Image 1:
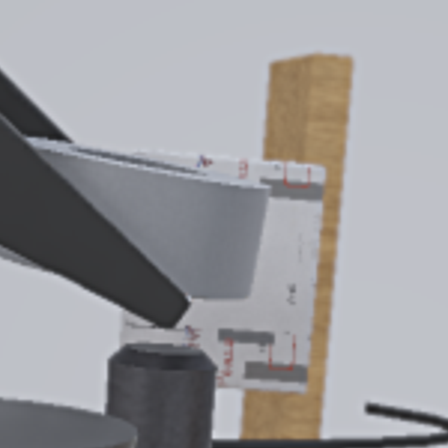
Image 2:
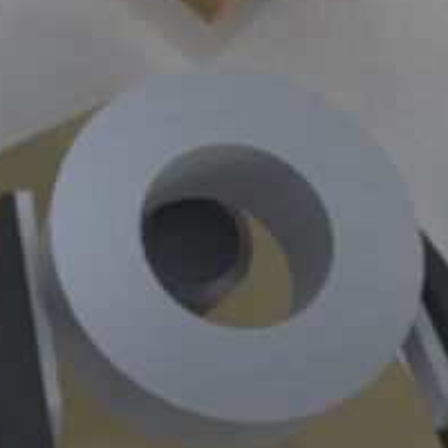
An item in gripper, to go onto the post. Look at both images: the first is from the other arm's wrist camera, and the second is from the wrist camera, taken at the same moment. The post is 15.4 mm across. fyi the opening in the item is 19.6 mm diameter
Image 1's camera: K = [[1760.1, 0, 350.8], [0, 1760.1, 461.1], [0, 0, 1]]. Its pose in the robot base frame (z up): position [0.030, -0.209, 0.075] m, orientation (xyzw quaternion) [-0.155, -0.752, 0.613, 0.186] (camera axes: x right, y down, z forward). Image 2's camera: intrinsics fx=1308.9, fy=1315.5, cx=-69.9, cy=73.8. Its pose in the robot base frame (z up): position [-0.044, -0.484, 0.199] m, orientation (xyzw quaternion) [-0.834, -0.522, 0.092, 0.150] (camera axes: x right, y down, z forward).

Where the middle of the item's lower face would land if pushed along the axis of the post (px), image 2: (187, 297)
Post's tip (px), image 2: (192, 238)
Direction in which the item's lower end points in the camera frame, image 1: [-0.19, 0.96, 0.19]
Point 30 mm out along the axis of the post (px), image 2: (251, 168)
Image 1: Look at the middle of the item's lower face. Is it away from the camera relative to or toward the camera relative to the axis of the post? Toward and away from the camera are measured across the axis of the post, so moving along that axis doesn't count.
Away
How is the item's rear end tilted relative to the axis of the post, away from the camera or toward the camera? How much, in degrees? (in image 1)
Toward, 1.4°
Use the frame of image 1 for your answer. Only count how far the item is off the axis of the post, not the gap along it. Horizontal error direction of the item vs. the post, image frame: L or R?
L
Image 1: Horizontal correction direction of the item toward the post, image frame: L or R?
R
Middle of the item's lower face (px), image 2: (204, 280)
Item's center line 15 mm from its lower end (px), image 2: (235, 235)
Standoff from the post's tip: 10 mm
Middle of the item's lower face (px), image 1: (119, 272)
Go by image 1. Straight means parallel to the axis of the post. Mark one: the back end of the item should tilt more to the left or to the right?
left
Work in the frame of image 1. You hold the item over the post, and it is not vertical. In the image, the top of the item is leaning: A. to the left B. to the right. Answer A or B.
B
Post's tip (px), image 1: (164, 348)
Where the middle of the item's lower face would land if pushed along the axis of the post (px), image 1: (114, 343)
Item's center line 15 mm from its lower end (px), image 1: (137, 165)
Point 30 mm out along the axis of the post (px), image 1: (179, 132)
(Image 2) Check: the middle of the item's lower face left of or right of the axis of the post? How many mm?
Left, 1 mm
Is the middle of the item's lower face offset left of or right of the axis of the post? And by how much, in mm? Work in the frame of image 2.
Left, 1 mm
